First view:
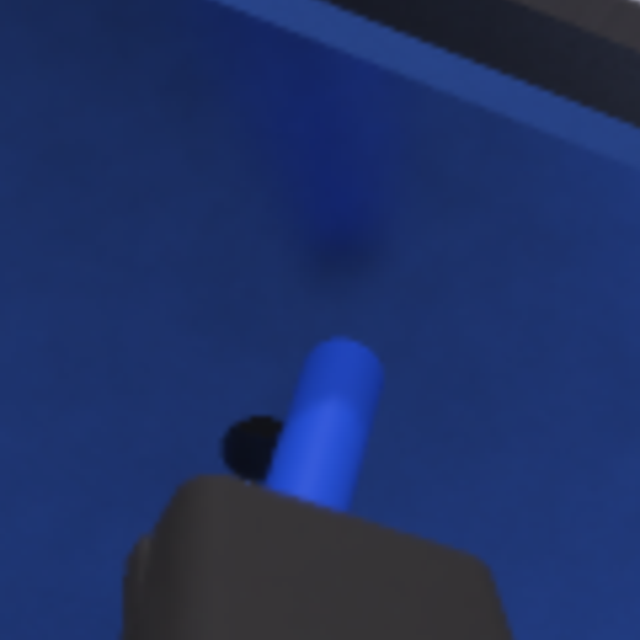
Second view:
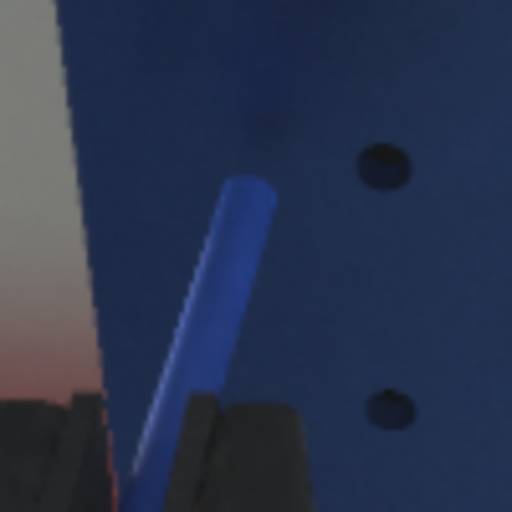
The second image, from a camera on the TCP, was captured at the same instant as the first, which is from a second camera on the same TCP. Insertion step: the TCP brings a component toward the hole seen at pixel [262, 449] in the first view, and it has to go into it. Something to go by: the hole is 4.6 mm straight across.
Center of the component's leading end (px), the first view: (343, 373)
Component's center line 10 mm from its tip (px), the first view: (313, 476)
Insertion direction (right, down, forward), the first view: [0.03, -0.47, 0.88]
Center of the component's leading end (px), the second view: (250, 193)
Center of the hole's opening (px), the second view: (383, 167)
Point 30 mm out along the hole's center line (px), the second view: (338, 415)
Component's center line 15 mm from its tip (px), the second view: (205, 339)
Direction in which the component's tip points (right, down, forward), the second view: [0.14, -0.67, 0.73]
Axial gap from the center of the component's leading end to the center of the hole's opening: 5 mm
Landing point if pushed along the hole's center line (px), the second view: (260, 160)
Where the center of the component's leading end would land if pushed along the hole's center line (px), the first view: (344, 318)
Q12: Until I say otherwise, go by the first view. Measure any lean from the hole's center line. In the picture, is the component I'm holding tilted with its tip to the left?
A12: No
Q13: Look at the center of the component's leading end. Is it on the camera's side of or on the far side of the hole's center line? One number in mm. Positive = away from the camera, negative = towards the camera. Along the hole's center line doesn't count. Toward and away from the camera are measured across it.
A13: -9
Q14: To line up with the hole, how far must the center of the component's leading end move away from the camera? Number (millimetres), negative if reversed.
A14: 9
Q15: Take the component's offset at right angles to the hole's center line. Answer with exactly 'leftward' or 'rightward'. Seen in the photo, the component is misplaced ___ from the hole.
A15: rightward
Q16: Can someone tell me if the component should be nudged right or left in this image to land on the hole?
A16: It should be nudged left.
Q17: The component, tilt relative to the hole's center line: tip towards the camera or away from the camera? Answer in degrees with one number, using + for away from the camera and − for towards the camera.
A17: 8
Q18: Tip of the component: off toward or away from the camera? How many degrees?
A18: Away, 8°
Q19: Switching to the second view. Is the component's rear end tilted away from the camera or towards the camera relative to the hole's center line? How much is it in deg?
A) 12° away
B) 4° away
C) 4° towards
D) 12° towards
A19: A
